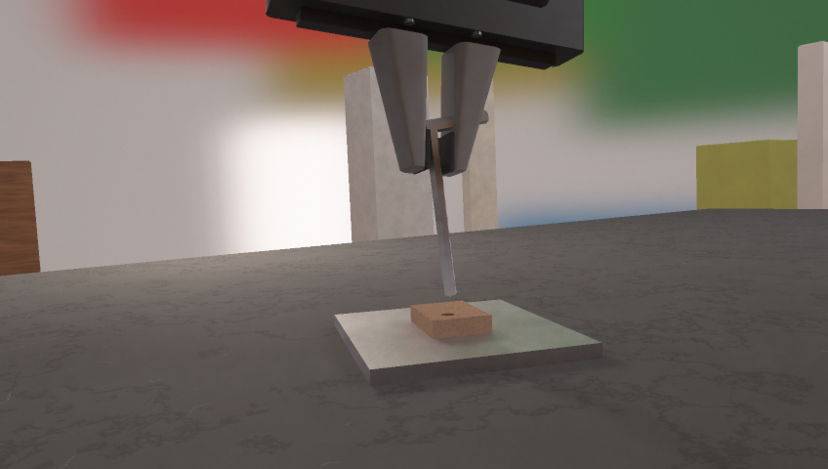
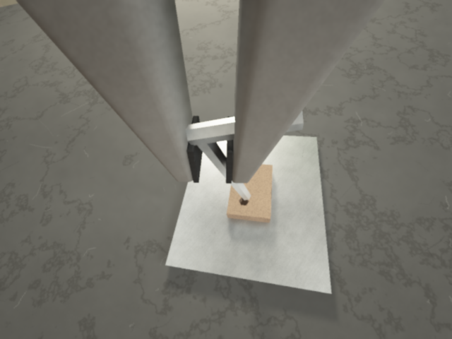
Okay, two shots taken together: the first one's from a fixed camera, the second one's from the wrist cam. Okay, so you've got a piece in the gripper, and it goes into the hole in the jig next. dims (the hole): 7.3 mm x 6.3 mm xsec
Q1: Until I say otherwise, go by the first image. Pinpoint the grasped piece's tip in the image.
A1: [450, 294]
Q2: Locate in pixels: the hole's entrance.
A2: [447, 314]
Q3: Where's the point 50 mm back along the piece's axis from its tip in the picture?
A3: [438, 196]
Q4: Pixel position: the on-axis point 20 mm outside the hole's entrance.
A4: [446, 274]
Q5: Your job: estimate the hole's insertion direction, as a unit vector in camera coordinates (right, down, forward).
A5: [0.04, 1.00, 0.07]
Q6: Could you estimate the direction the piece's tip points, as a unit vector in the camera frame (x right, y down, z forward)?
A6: [0.13, 0.95, 0.28]
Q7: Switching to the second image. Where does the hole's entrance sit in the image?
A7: [243, 201]
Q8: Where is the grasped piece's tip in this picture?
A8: [246, 196]
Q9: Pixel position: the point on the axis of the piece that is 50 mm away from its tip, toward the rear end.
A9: [227, 170]
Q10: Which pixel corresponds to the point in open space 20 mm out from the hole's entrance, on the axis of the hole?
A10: [243, 189]
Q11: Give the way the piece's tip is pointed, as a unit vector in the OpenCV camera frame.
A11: [0.27, 0.36, 0.89]
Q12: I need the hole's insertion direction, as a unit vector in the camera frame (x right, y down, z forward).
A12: [0.11, 0.52, 0.85]
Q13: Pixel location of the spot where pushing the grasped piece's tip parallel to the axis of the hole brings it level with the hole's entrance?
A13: [246, 201]
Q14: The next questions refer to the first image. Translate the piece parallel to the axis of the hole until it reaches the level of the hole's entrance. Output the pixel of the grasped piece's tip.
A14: [451, 314]
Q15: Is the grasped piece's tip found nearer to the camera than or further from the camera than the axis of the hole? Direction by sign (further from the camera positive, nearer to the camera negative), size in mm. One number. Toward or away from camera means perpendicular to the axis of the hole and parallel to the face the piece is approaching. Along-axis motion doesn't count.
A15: +0.6
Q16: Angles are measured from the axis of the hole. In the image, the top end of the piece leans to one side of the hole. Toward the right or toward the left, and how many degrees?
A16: Toward the left, 4°
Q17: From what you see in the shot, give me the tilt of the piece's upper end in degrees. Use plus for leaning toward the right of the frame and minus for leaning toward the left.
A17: -4°
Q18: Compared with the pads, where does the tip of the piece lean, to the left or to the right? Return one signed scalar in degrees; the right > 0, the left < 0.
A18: +15
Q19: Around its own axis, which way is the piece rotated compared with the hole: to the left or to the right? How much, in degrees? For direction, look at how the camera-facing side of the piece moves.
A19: Hard to tell from this view: probably between 16° left and 12° right. I'd look again from closer, or from another side.
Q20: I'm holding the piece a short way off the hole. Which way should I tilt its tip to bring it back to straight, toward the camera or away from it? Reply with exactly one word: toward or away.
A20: toward
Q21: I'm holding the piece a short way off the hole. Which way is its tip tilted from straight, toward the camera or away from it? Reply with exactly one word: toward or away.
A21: away
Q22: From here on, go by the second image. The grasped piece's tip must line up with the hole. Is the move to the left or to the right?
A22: left
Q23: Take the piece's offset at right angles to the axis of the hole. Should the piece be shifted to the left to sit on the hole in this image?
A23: Yes
